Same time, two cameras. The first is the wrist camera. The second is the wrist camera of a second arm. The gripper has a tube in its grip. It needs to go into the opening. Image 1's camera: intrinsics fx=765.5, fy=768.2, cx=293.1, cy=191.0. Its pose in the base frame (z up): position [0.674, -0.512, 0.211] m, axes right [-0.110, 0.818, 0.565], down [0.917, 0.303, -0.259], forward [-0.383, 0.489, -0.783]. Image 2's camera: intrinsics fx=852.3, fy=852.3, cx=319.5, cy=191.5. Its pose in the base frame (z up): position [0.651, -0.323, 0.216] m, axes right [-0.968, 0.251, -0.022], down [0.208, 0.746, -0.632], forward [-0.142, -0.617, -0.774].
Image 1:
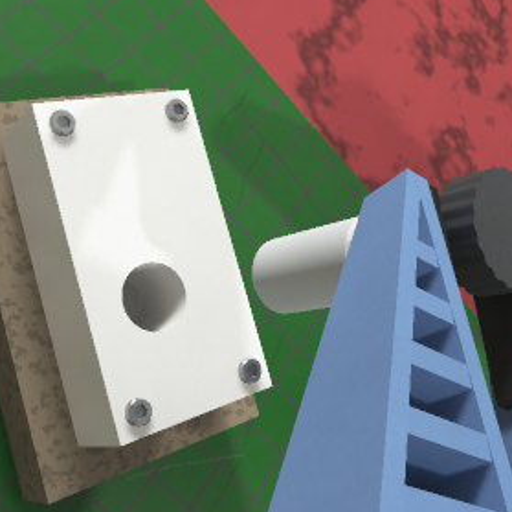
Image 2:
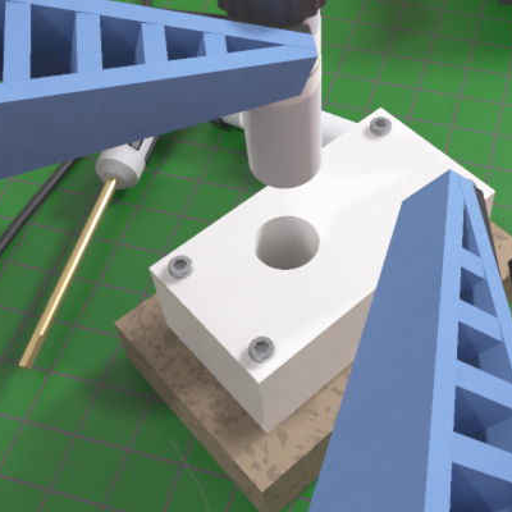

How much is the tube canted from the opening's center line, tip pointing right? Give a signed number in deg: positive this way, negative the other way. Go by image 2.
0
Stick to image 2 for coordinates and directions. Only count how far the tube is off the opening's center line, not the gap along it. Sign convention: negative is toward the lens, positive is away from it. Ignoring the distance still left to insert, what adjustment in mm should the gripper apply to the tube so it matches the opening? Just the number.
8.6
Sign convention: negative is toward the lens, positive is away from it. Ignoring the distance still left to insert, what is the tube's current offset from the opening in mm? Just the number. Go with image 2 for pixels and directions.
-8.6
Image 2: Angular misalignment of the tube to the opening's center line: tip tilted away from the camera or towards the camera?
Away
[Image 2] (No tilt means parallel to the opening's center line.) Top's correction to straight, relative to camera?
6° away from the camera.
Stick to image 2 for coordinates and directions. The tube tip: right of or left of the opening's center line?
Right
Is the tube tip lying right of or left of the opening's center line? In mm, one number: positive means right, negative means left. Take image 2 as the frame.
1.4
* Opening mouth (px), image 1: (154, 296)
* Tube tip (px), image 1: (278, 276)
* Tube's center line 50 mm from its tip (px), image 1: (488, 232)
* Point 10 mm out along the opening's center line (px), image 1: (173, 289)
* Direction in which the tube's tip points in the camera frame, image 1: [-0.64, 0.21, 0.73]
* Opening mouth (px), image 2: (286, 242)
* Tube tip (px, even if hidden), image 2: (285, 161)
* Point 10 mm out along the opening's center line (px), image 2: (284, 217)
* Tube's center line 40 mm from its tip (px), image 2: (274, 19)
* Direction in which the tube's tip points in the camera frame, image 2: [0.01, 0.55, 0.84]
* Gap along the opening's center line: 39.5 mm
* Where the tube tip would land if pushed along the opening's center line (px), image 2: (294, 270)
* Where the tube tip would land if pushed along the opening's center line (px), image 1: (187, 305)
